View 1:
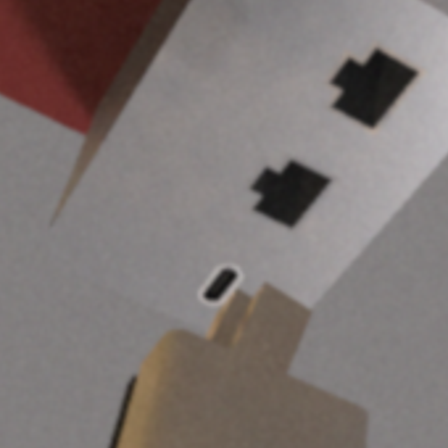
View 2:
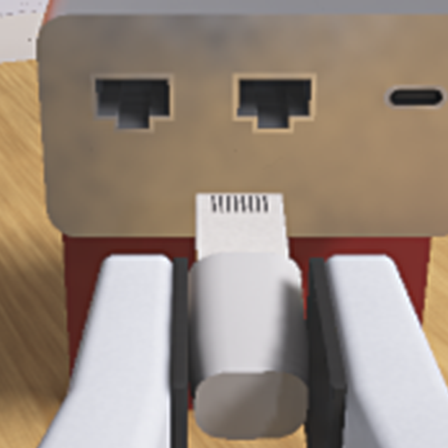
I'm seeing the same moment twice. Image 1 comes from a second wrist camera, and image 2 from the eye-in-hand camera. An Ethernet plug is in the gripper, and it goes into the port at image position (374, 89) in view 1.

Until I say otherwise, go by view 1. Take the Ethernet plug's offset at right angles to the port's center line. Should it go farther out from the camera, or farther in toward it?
Farther in toward the camera, 13.4 mm.
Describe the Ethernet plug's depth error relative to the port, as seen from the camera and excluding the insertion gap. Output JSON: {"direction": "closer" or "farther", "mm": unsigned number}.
{"direction": "farther", "mm": 13.4}
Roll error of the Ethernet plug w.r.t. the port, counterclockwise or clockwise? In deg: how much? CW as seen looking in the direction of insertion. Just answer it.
0°
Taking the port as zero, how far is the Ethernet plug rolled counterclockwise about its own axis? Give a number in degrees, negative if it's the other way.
0
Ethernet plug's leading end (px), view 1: (266, 321)
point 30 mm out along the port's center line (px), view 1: (356, 241)
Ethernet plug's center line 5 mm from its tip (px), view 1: (254, 349)
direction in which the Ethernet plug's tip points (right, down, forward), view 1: [0.16, -0.60, 0.78]
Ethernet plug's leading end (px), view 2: (238, 211)
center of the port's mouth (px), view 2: (132, 97)
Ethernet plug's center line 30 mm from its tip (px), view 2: (249, 376)
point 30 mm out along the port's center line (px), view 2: (123, 186)
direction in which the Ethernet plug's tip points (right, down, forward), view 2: [-0.01, -0.60, 0.80]
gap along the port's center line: 32.2 mm
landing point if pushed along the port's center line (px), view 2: (231, 113)
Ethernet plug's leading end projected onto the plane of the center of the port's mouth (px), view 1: (298, 155)
